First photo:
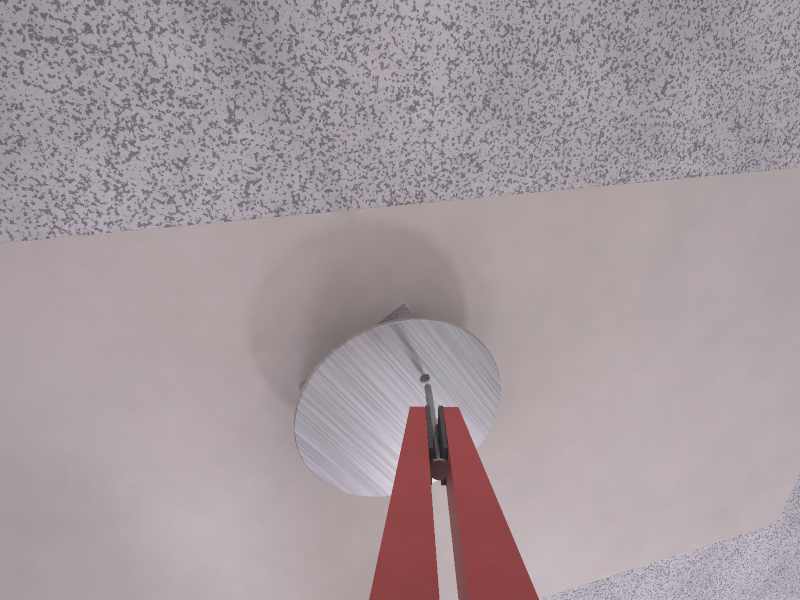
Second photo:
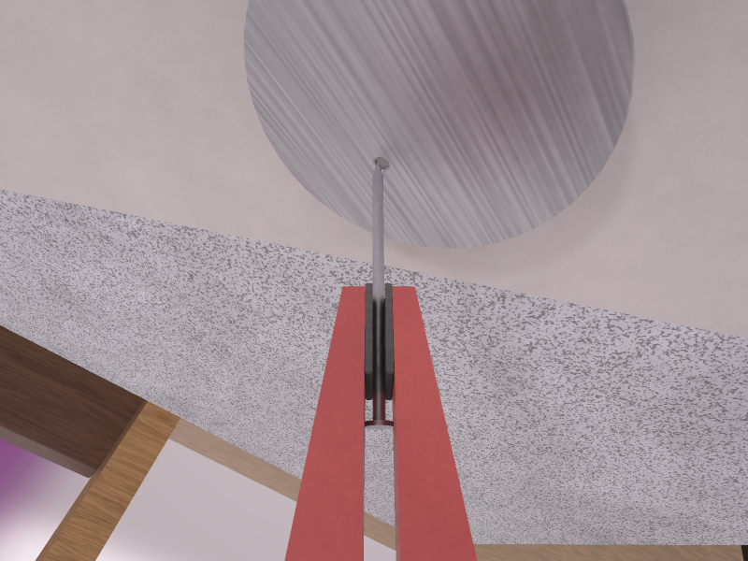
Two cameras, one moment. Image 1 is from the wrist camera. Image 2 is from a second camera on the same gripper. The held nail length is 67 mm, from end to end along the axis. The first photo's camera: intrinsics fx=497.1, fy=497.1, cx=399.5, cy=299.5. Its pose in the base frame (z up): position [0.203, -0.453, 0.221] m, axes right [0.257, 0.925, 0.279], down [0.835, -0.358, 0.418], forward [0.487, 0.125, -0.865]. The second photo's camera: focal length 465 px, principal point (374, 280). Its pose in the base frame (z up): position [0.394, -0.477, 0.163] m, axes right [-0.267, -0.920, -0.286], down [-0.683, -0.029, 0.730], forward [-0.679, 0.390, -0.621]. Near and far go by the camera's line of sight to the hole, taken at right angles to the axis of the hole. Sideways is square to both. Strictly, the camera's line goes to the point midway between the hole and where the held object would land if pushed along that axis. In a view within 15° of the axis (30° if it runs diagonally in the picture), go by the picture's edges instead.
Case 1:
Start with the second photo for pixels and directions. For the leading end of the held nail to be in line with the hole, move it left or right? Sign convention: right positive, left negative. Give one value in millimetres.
1.0
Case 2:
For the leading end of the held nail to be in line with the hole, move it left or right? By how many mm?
right, 1.0 mm
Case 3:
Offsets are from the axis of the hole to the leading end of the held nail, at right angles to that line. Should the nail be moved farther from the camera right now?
Yes
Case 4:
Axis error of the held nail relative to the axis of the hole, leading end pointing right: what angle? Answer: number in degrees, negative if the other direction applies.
-20
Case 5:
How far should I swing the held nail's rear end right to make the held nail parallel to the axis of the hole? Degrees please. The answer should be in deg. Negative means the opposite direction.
-20
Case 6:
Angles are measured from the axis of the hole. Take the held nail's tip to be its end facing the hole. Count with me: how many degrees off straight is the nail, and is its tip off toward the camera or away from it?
9 degrees, toward the camera.
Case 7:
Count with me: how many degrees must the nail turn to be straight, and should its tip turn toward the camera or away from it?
9 degrees, away from the camera.
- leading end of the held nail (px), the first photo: (427, 383)
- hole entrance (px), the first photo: (425, 378)
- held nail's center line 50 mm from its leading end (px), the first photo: (435, 441)
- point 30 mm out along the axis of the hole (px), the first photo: (452, 425)
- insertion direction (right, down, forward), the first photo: [-0.28, -0.42, 0.86]
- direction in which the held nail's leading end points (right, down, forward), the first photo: [0.00, -0.19, 0.98]
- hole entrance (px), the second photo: (381, 164)
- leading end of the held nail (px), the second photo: (377, 163)
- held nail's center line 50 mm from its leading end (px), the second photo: (378, 345)
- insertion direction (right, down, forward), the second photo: [0.29, -0.73, 0.62]
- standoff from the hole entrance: 1.5 mm
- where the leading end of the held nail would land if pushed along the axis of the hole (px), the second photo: (379, 159)
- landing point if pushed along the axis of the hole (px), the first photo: (426, 381)
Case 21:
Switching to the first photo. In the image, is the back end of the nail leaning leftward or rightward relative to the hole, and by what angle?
Leftward, 8°
